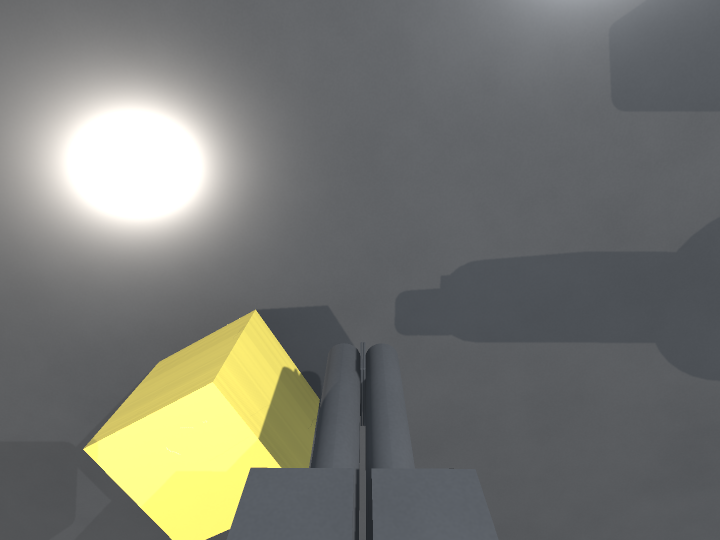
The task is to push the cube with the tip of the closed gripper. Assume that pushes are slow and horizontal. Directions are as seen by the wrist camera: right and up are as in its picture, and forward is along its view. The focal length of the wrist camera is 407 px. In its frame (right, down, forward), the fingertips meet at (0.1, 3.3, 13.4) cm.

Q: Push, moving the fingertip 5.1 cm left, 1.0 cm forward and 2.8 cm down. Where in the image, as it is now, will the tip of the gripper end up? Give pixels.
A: (217, 440)

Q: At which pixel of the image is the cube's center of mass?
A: (221, 420)

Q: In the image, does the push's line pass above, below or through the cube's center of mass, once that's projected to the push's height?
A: Through it

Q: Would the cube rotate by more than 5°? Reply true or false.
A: false
